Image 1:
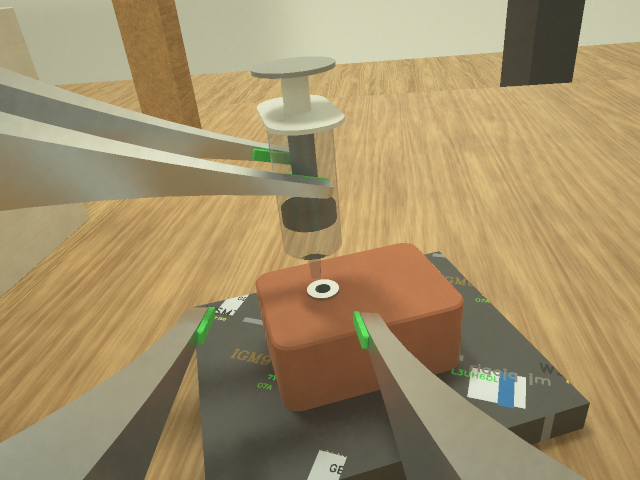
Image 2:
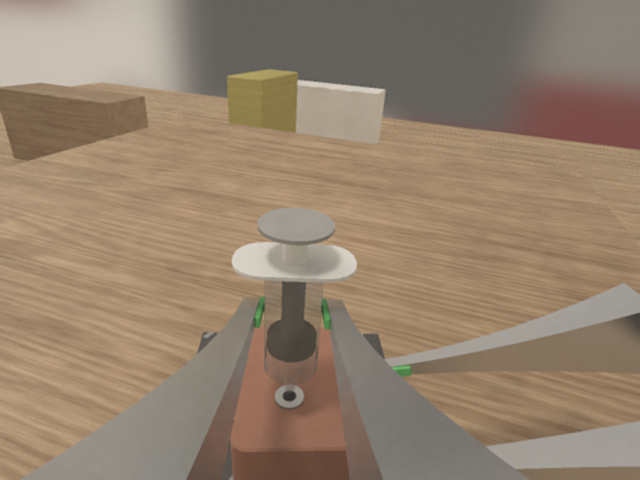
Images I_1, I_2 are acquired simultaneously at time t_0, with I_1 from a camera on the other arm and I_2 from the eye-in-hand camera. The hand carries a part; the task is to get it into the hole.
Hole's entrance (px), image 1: [322, 288]
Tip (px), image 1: [316, 275]
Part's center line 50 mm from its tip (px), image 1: [303, 159]
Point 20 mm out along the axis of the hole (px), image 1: [318, 247]
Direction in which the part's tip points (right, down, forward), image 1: [0.09, 0.87, 0.49]
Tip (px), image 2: [289, 389]
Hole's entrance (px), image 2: [289, 395]
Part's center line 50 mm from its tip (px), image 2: [293, 298]
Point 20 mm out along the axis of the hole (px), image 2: [290, 363]
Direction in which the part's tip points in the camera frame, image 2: [-0.06, 0.88, 0.46]
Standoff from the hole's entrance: 6.9 mm
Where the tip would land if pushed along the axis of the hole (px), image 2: [289, 399]
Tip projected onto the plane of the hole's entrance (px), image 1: [317, 289]

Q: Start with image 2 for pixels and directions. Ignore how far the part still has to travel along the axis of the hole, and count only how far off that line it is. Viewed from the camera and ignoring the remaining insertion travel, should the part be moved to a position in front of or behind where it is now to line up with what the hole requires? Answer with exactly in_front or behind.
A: behind

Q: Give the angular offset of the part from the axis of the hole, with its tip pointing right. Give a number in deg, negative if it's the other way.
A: 0
